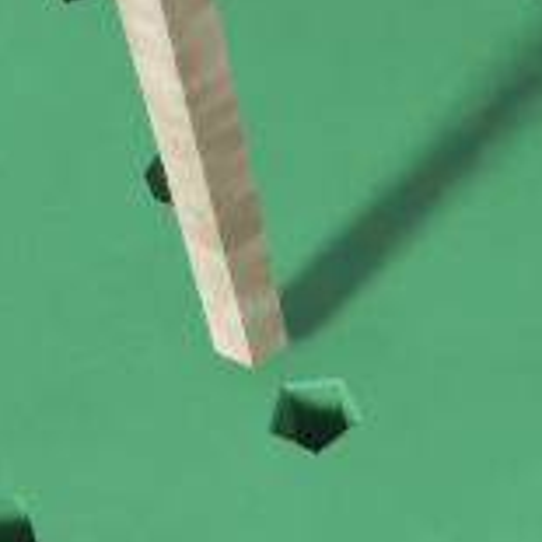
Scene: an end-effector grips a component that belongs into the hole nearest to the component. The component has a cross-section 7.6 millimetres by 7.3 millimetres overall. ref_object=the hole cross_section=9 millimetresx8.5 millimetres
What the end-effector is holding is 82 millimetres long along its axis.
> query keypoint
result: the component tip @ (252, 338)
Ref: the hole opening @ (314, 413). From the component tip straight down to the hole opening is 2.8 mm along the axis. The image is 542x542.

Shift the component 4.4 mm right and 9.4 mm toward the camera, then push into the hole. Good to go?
Yes. It's already straight, so go ahead.
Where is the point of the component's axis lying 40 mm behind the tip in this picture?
(172, 17)
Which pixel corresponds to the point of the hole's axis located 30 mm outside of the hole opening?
(268, 209)
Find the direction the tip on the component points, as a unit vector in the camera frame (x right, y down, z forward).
[0.03, 0.53, 0.85]
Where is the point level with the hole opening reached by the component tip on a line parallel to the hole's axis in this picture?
(256, 355)
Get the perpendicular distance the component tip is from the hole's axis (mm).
10.4 mm
